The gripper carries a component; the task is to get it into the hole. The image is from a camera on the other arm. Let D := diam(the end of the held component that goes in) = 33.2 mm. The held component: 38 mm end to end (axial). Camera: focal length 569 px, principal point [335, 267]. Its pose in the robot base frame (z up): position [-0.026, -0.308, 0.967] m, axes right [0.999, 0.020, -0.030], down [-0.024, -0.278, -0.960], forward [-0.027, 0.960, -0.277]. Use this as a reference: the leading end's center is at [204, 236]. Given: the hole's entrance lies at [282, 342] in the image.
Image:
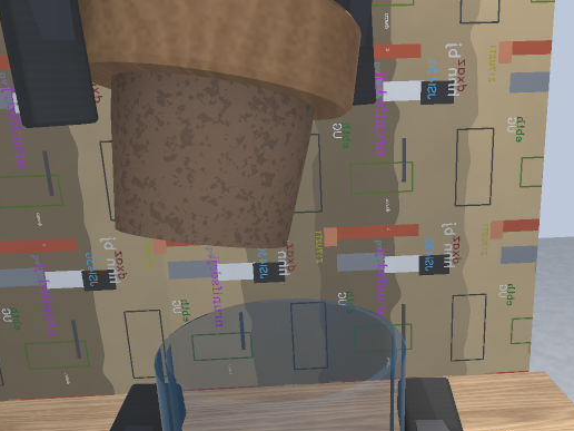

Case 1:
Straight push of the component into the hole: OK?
Not yet. Swing the component's back end 9.9° to the left and 9.6° nearer to the camera, pivoting on its leading end. Shift the component 11 mm to the right and 21 mm nearer to the camera. Then push it straight in.

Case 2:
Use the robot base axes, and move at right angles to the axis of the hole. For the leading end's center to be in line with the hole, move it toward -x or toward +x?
+x

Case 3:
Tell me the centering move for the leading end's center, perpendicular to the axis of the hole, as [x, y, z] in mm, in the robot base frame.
[15.3, -18.7, -0.8]

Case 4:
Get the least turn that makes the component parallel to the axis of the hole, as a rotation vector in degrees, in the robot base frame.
[11, -8, 0]

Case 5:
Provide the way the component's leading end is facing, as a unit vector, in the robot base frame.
[-0.15, -0.16, -0.98]

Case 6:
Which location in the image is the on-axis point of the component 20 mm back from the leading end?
[214, 120]

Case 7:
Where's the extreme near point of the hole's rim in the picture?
[295, 400]

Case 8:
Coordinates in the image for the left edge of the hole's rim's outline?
[166, 353]

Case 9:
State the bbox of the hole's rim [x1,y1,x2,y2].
[166, 301, 394, 402]

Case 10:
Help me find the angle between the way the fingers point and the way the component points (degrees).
13.9

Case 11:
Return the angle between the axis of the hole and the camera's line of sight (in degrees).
64.6

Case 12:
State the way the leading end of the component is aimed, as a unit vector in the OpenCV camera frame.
[-0.12, 0.99, 0.12]

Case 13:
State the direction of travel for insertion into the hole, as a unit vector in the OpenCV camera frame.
[0.02, 0.95, 0.31]

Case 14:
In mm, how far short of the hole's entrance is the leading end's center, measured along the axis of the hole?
12 mm

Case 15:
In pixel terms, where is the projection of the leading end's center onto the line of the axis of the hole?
[278, 268]

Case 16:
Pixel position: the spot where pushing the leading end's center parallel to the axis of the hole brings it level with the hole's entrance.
[209, 298]
